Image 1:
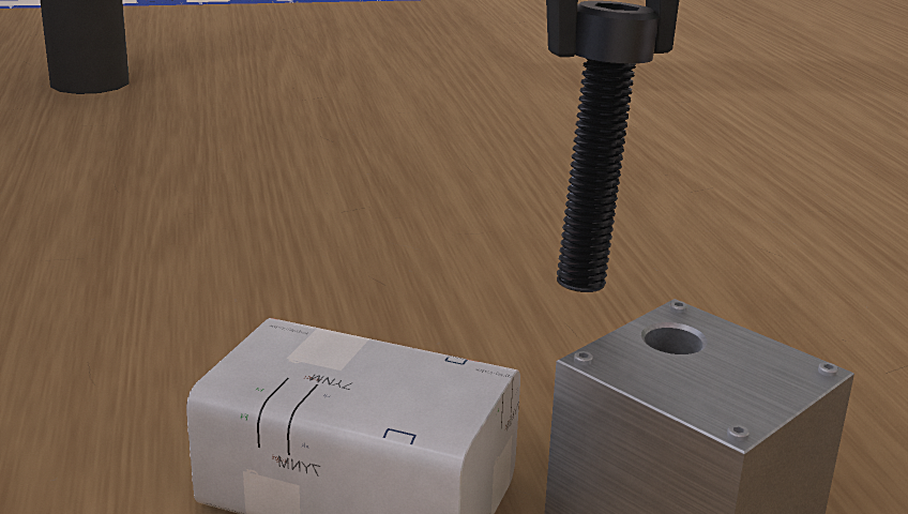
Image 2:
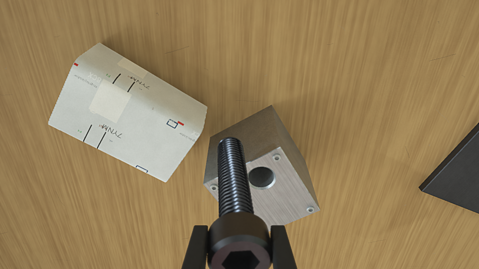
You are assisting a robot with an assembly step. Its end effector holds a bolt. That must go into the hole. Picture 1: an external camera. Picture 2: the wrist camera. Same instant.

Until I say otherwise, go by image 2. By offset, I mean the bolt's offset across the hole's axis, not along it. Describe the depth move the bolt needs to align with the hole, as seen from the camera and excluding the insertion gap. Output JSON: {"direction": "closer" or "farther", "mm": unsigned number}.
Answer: {"direction": "farther", "mm": 29.3}
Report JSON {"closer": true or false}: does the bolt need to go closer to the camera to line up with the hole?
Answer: {"closer": false}
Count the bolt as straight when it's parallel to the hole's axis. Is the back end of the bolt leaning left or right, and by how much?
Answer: Right, 4°
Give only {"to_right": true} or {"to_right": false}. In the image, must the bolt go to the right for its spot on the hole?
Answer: {"to_right": true}
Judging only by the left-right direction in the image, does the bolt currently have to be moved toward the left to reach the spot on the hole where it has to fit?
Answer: No
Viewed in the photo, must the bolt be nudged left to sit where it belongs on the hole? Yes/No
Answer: No
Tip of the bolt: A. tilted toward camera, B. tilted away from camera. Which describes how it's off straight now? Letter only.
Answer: B
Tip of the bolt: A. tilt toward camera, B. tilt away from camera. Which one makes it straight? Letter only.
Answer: A
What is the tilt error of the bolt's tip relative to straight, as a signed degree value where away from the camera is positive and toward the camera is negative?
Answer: +3°
